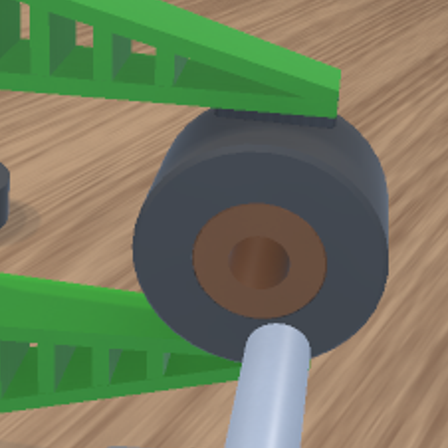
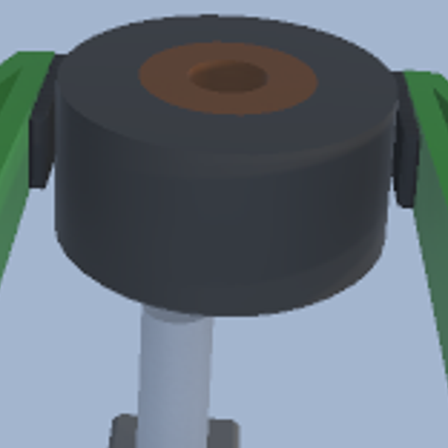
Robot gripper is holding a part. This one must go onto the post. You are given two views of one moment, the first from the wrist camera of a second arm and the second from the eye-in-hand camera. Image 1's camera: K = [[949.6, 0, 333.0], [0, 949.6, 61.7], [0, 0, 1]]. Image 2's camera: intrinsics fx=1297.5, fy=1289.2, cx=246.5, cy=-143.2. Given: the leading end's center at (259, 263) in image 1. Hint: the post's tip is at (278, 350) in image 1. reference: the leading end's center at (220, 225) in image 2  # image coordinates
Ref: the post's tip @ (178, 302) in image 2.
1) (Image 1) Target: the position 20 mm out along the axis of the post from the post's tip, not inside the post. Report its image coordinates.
(291, 266)
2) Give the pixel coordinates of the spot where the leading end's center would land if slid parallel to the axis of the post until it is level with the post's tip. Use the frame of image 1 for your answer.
(247, 318)
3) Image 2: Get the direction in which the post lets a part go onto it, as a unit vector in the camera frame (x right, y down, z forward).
[-0.05, 0.97, 0.24]
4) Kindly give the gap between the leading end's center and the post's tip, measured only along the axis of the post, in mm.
13.2 mm
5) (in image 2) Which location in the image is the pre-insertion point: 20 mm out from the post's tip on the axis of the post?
(185, 151)
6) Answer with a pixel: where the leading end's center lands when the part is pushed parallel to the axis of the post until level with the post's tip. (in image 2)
(214, 326)
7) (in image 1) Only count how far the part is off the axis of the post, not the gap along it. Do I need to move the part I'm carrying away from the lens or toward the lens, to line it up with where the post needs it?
I need to move it away from the lens.
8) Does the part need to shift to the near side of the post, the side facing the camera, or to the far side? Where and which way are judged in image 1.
far
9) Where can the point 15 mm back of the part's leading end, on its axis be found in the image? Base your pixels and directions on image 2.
(226, 104)
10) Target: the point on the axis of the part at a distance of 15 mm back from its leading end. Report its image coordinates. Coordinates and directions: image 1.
(270, 210)
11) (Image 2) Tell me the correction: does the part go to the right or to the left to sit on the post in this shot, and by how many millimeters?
To the left, 4.5 millimeters
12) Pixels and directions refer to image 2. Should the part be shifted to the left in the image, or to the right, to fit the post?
It should be shifted to the left.
